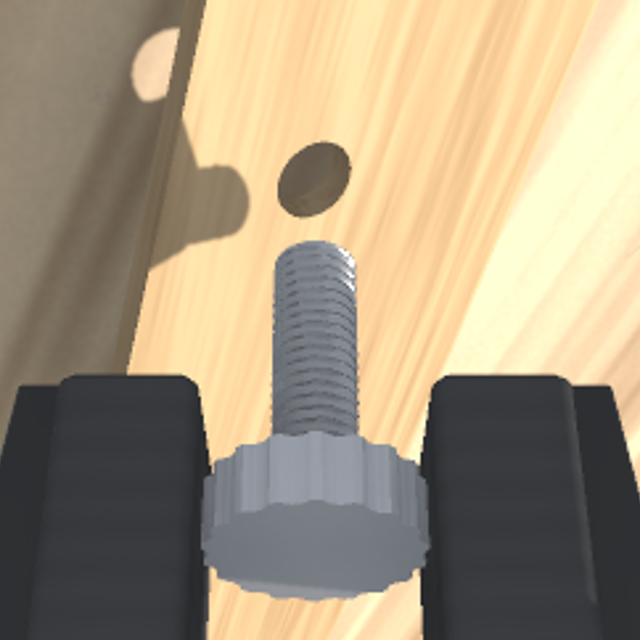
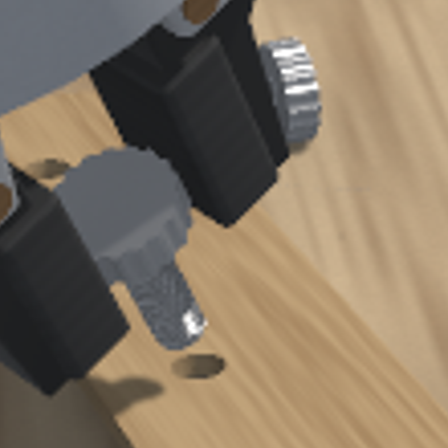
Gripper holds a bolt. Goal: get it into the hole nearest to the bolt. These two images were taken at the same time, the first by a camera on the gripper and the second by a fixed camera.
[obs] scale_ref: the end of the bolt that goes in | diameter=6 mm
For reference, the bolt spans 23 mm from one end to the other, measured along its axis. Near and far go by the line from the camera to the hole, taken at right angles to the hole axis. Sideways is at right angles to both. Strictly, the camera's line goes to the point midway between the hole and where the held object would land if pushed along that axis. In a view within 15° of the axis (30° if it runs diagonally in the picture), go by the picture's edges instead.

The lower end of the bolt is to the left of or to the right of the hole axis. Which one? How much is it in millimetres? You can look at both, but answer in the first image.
4.1 mm left
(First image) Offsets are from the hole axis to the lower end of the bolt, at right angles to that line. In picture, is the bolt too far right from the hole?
No
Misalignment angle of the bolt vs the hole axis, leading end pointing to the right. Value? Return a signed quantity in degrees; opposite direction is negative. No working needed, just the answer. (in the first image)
30
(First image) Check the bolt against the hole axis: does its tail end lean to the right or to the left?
left
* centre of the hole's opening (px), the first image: (314, 180)
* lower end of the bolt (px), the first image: (315, 265)
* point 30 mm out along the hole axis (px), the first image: (546, 432)
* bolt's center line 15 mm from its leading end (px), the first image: (315, 443)
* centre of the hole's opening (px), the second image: (198, 366)
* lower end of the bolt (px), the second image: (180, 328)
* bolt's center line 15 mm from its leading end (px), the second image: (137, 248)
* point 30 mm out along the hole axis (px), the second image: (177, 114)
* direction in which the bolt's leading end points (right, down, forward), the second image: [0.21, 0.51, 0.83]
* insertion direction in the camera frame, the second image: [0.02, 0.87, 0.50]
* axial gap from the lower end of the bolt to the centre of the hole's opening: 6.7 mm
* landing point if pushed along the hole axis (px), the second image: (185, 383)
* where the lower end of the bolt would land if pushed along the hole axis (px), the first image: (274, 217)
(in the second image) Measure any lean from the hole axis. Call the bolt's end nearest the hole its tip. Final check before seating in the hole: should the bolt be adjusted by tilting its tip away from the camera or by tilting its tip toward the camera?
It should be adjusted by tilting its tip 27° toward the camera.
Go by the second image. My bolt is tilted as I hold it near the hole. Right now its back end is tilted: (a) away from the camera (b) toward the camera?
b
